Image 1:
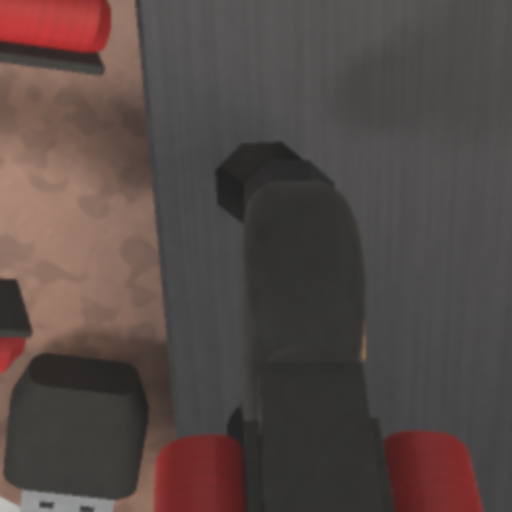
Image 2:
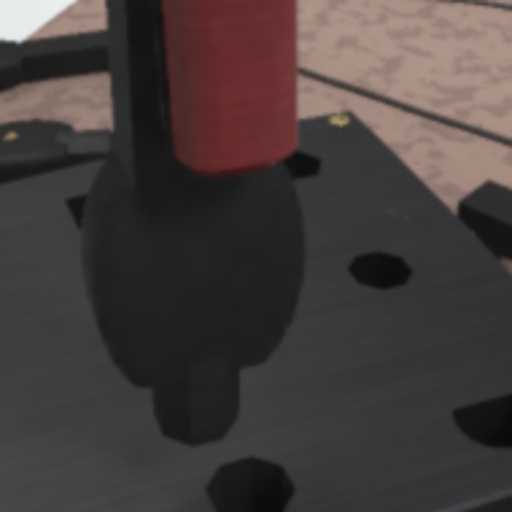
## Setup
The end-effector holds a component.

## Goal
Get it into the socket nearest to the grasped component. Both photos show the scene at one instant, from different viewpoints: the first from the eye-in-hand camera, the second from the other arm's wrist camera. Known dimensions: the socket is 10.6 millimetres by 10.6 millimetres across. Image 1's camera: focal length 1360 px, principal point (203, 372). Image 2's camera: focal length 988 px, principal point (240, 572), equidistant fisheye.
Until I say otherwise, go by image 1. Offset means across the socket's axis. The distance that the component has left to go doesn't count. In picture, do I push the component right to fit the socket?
No

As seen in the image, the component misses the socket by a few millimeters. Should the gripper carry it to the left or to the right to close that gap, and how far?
To the left, 2.6 mm

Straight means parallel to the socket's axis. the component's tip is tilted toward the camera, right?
yes

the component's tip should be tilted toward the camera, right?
no

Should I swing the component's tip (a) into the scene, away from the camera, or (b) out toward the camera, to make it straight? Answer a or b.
a

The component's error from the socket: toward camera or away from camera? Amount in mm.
Toward camera, 5.5 mm.
